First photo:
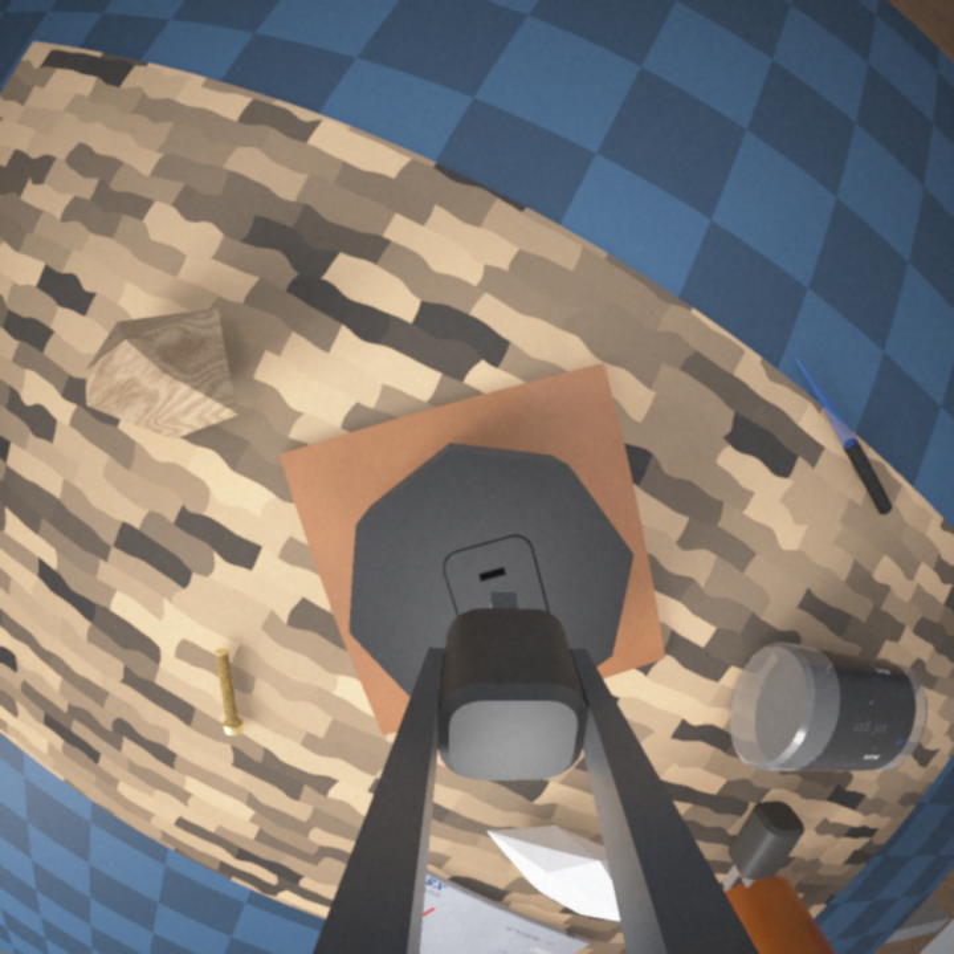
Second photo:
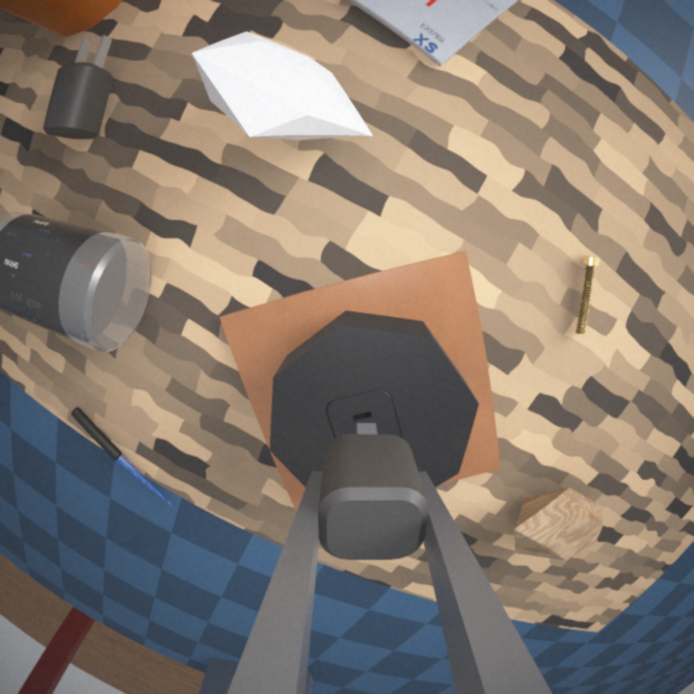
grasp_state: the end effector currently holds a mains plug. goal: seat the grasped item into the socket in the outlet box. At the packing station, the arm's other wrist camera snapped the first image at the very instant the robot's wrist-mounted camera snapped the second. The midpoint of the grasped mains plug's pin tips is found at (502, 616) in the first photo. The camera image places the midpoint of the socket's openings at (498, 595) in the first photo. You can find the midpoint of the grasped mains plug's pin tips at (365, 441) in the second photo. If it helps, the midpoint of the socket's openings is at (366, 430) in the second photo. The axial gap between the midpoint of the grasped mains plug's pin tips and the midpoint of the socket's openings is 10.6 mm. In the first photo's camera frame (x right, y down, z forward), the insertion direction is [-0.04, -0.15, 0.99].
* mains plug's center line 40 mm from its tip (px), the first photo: (510, 711)
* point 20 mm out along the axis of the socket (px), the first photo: (505, 624)
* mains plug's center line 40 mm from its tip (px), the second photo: (371, 509)
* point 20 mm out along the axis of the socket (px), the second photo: (365, 460)
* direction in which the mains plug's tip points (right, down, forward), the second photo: [0.00, -0.22, 0.98]
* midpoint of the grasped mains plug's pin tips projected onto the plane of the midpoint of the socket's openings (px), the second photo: (365, 426)
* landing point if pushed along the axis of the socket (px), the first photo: (498, 601)
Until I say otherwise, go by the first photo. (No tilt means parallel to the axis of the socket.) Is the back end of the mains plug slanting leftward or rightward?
It slants leftward.
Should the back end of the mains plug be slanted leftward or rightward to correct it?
It should be slanted rightward.
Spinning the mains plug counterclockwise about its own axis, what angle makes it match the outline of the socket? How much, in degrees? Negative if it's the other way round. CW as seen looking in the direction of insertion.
+16
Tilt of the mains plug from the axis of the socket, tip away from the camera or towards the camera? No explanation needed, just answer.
towards
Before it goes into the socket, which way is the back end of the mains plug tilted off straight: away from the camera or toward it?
The back end is tilted 4° away from the camera.
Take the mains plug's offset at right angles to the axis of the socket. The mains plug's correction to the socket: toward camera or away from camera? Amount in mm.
Toward camera, 2 mm.
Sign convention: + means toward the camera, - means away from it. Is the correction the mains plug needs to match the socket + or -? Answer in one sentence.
The correction is +.
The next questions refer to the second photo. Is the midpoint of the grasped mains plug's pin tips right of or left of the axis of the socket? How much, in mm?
0 mm
